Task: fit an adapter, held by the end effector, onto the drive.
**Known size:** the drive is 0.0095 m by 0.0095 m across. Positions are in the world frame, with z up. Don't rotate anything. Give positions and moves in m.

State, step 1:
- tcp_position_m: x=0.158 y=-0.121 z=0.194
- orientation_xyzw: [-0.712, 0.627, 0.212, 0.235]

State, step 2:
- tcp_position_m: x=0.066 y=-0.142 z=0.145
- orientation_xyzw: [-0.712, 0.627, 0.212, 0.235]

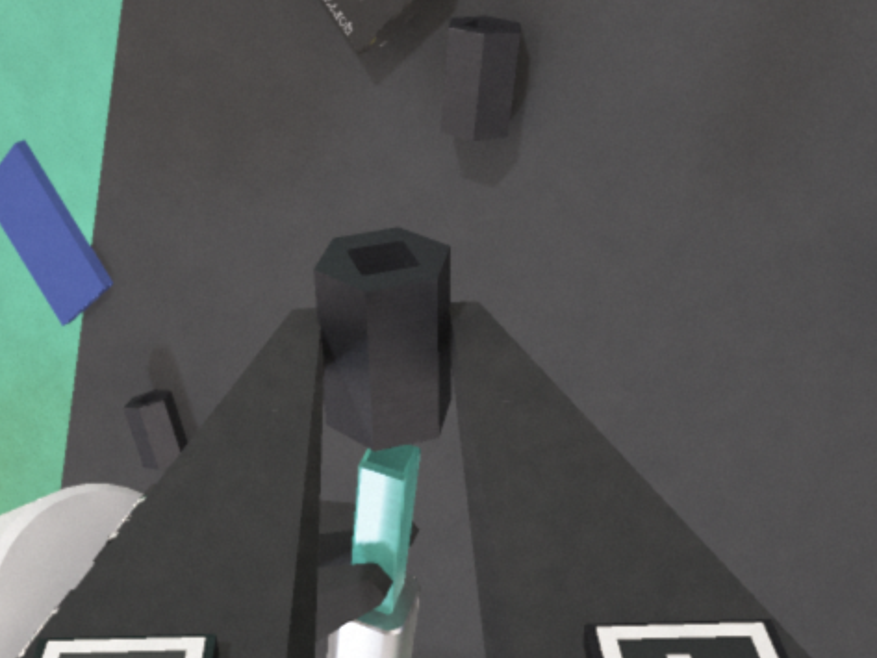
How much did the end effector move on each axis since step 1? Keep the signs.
x=-0.092 y=-0.021 z=-0.049
